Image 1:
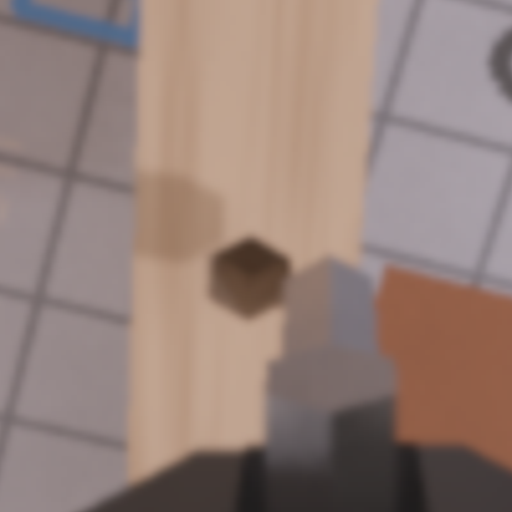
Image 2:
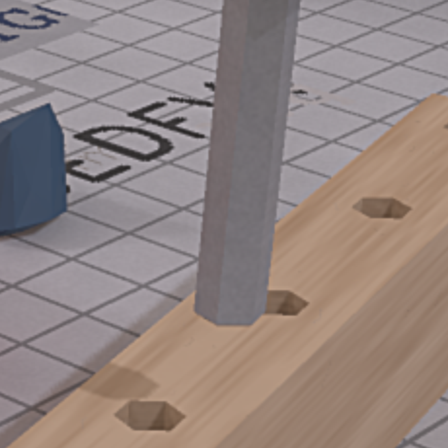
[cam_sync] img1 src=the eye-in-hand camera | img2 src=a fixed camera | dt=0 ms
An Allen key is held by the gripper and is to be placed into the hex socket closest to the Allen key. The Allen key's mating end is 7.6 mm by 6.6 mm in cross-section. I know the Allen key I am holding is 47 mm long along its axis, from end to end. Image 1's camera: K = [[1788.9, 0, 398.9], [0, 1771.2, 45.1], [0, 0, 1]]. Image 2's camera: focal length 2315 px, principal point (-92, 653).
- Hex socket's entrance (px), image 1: (249, 278)
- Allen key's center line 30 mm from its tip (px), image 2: (258, 33)
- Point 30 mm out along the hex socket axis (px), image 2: (171, 149)
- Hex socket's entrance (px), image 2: (149, 415)

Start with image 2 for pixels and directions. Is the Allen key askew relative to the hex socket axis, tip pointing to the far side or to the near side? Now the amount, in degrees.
Near side, 1°
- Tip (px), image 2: (229, 315)

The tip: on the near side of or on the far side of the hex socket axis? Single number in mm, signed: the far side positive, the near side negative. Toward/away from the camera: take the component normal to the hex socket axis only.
+1

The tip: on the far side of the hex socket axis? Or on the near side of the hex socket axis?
Far side
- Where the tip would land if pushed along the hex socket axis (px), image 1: (328, 237)
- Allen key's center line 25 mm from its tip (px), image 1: (330, 463)
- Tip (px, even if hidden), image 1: (329, 297)
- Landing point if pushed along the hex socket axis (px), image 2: (219, 415)
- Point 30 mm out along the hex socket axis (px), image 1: (231, 465)
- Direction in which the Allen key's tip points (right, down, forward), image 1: [-0.04, -0.28, 0.96]

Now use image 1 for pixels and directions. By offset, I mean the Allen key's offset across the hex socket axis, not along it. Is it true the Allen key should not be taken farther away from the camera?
No

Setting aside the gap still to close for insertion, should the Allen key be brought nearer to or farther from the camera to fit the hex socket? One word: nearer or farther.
farther
